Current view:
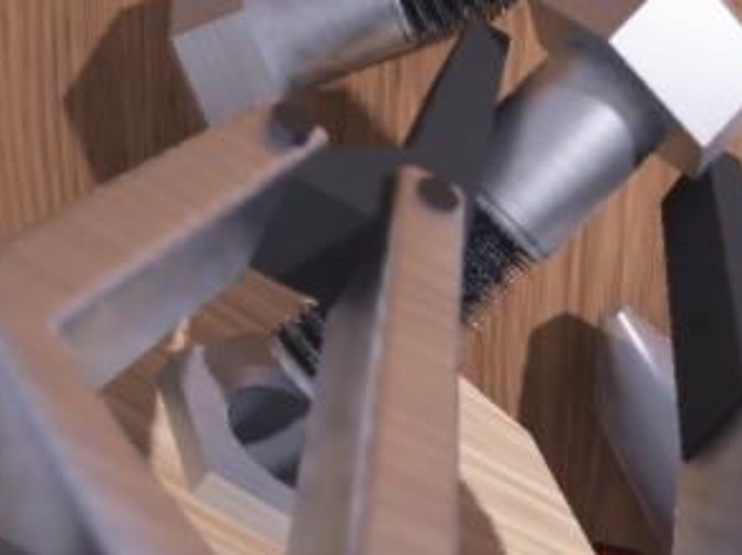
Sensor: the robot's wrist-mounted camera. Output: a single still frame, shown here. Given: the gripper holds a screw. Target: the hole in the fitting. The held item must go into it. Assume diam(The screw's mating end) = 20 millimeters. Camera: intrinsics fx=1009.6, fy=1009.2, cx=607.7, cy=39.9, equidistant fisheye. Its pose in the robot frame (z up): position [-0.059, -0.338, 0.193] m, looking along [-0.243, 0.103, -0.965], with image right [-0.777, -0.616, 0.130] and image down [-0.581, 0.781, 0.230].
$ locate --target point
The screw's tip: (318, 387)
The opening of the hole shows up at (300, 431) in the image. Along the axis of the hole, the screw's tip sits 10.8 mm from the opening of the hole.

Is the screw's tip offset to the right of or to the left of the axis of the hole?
left
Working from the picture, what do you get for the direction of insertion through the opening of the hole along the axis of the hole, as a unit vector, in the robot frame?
[0.00, 1.00, 0.00]
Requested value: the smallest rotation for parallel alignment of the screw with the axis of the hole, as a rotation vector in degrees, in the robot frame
[-18, 0, 11]
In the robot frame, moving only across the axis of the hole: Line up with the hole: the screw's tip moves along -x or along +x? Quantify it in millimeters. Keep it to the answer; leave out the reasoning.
-x, 2.9 mm
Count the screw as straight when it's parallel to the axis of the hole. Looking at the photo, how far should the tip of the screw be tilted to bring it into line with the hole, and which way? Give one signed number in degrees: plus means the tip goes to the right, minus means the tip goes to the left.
7°
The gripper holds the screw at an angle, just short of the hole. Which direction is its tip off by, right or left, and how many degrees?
Left, 7 degrees
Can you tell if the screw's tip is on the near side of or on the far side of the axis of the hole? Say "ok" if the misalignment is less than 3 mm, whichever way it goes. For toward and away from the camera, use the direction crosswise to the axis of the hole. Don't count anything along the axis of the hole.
near side
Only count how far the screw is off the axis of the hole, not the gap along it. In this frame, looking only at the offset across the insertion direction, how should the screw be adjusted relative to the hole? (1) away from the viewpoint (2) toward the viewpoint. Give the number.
1
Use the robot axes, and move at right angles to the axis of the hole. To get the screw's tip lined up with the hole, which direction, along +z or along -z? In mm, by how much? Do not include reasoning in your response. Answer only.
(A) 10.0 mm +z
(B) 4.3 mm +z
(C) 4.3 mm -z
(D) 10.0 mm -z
C
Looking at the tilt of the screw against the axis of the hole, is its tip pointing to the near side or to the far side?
near side
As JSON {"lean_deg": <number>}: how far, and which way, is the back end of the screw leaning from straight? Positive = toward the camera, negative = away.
{"lean_deg": -21}
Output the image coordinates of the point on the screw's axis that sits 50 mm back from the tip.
(582, 121)
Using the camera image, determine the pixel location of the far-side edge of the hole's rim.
(324, 401)
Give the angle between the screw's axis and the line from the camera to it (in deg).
79°
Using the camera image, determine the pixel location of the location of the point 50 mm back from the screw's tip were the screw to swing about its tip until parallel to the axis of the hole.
(550, 92)
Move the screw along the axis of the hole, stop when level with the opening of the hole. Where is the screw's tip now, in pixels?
(278, 439)
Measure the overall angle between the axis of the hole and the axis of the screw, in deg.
22°
